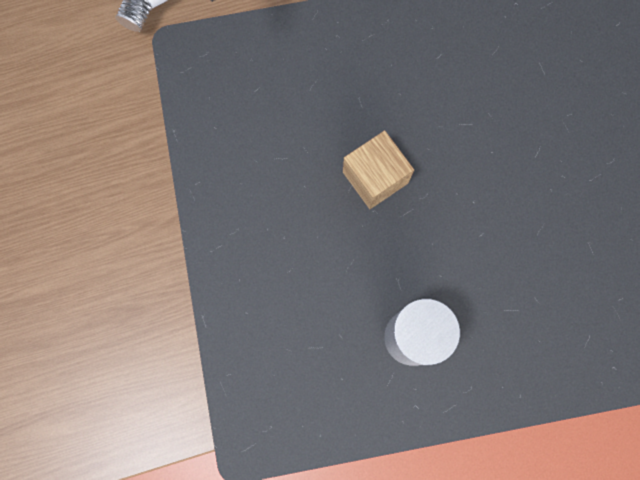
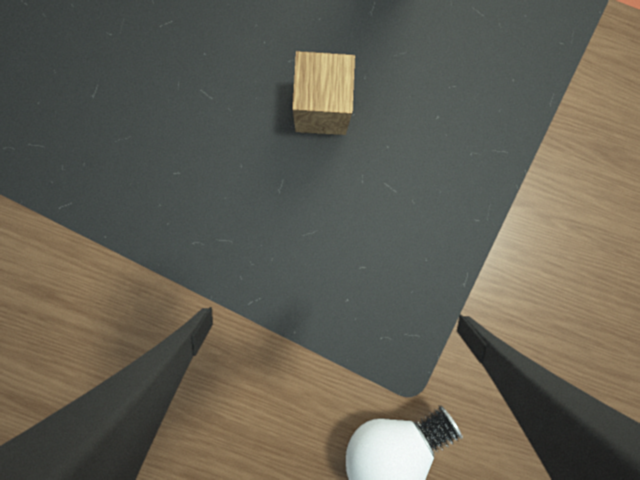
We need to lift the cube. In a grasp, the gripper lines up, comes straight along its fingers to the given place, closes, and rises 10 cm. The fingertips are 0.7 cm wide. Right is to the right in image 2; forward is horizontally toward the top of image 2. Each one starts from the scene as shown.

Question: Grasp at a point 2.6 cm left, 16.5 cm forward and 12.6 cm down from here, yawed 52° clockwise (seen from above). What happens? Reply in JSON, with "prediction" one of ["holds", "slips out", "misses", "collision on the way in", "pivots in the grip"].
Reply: {"prediction": "collision on the way in"}

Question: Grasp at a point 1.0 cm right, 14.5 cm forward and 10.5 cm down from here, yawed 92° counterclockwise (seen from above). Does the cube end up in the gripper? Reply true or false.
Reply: false

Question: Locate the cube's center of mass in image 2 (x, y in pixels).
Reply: [322, 96]

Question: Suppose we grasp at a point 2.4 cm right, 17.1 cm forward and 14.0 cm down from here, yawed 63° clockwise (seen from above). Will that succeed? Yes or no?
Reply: No

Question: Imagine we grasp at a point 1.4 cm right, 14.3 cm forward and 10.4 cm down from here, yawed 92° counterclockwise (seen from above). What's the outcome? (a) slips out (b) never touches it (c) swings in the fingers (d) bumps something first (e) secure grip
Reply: b

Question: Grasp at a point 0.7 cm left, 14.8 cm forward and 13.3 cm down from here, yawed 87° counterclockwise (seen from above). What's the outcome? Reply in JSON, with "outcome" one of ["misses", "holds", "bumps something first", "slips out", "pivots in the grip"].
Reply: {"outcome": "holds"}
